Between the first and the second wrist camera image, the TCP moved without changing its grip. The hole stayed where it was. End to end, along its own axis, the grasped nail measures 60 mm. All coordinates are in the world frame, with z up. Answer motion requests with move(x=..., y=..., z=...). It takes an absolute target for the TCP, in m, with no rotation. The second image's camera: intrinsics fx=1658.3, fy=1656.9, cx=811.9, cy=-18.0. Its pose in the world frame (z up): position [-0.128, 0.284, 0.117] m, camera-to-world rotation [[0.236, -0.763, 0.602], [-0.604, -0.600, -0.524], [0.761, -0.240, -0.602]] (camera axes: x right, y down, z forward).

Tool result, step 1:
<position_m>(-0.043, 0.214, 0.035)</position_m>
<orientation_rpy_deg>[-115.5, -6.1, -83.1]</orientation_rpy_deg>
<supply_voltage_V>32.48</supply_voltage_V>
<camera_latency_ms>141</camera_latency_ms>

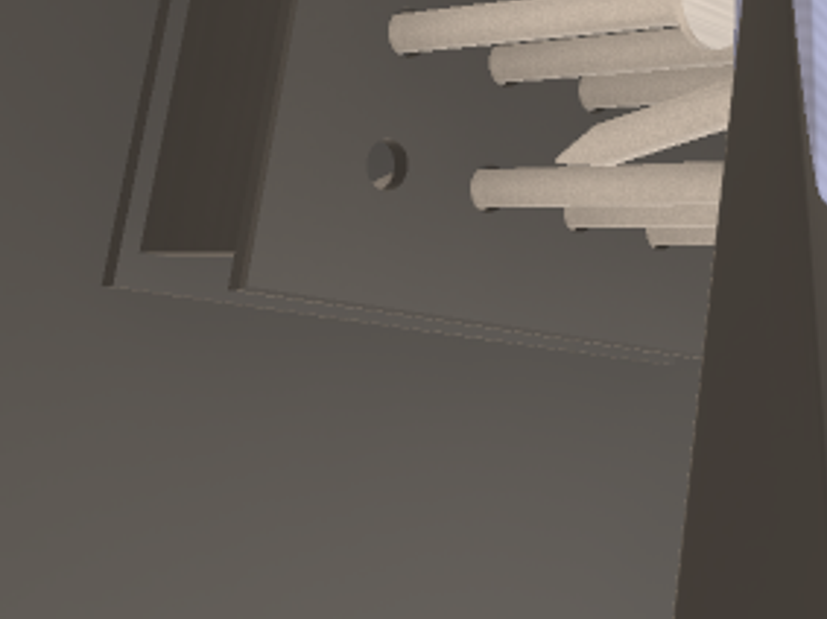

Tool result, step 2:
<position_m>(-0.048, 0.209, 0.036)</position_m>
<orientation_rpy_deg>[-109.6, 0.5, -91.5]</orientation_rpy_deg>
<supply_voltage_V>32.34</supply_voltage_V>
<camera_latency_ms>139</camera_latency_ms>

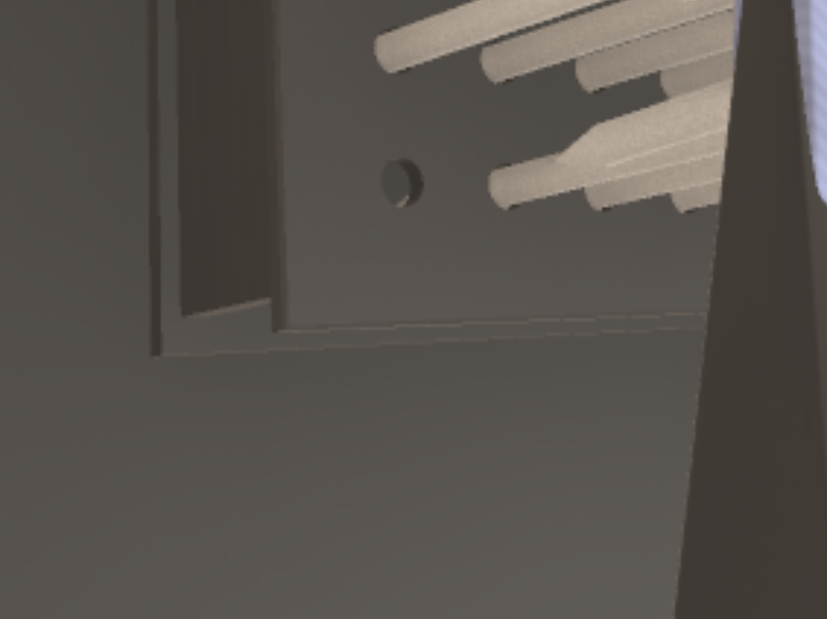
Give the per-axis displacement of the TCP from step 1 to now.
(-0.005, -0.005, 0.001)
